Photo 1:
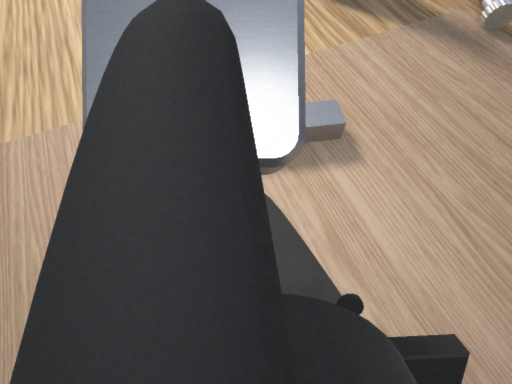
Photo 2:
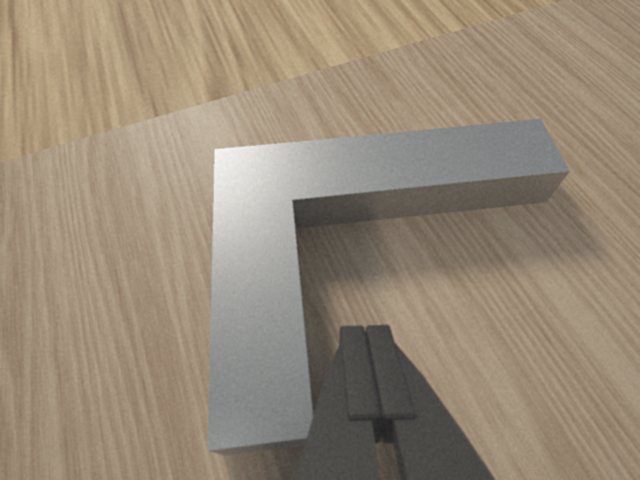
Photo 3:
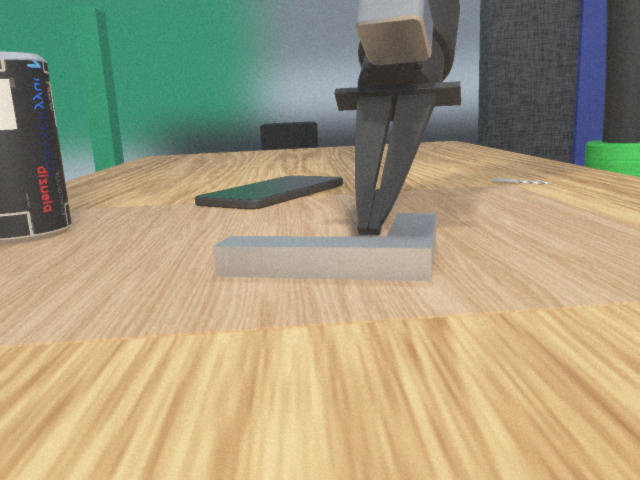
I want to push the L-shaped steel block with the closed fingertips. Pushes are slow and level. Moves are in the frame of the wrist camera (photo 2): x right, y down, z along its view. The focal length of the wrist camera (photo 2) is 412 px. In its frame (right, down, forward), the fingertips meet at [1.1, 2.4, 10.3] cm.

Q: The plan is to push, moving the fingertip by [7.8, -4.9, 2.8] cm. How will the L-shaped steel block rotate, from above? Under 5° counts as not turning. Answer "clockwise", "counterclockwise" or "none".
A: none

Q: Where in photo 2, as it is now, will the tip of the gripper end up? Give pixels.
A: [601, 161]

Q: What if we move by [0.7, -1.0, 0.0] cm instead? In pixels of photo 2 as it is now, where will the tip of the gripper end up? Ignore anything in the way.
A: [392, 298]
